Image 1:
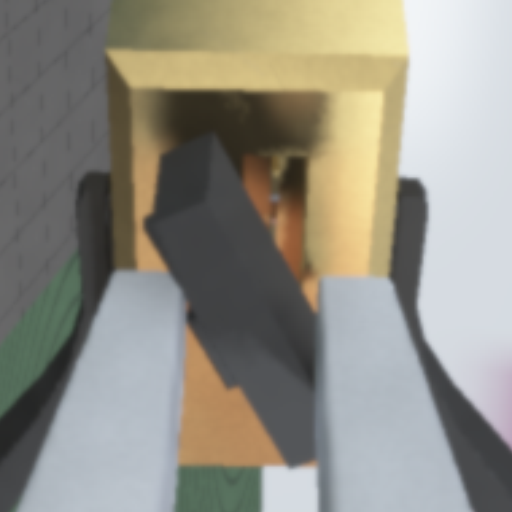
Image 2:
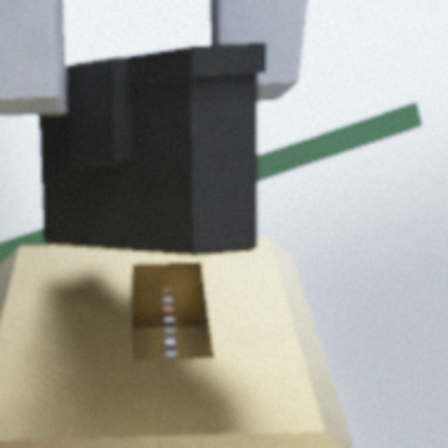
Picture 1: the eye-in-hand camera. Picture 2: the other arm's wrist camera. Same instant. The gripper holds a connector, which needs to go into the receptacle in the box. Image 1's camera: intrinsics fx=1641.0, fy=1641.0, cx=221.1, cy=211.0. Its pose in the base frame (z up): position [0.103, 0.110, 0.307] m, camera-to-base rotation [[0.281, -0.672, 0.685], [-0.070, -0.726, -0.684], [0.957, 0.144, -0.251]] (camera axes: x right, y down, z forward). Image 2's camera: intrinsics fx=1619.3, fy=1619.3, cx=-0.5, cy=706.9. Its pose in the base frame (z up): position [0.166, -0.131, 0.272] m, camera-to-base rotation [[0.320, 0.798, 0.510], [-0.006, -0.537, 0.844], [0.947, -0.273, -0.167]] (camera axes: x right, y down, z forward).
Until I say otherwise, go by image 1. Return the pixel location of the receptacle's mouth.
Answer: [272, 266]
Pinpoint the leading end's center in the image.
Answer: [251, 255]
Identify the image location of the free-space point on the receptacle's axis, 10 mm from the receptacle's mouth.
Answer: [273, 338]
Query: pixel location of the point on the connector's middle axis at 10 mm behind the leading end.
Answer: [250, 313]
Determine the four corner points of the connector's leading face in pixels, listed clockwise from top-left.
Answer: [159, 153], [213, 129], [338, 350], [287, 370]
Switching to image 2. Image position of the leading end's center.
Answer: [141, 248]
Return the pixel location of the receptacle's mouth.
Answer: [169, 306]
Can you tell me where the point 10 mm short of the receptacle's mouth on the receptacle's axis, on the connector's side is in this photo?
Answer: [168, 177]
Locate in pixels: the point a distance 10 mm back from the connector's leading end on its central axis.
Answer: [138, 117]
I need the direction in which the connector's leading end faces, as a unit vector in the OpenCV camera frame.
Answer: [0.05, 0.94, 0.33]
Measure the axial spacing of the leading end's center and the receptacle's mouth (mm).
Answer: 4 mm
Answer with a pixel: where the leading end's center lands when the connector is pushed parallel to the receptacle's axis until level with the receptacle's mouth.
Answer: [142, 291]
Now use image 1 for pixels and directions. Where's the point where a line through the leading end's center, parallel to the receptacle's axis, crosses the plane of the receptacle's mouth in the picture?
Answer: [252, 230]
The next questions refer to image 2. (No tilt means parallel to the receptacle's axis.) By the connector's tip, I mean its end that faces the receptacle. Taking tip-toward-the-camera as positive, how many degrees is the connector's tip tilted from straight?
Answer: 10 degrees
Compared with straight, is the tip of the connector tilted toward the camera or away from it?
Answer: The tip is tilted 10° toward the camera.
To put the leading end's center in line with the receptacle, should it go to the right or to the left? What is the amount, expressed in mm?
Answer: Right, 2 mm
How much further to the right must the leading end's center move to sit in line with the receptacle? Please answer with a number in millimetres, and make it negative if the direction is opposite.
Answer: 2
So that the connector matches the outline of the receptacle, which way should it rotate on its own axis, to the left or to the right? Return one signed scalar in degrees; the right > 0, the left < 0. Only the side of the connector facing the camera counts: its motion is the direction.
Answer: -27
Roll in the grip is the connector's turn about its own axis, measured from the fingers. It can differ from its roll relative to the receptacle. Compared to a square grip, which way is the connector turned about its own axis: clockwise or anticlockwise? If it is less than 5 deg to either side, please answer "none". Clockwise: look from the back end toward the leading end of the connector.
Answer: Anticlockwise
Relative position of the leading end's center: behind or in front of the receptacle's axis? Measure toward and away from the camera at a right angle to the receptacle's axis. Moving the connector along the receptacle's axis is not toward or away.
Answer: Behind
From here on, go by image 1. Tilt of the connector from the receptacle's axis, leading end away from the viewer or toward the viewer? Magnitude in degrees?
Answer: Away, 10 deg
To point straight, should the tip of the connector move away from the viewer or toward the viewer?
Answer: toward
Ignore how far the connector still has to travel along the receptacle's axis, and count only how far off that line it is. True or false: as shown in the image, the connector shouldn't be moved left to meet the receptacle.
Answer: True
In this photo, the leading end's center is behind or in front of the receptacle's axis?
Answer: In front
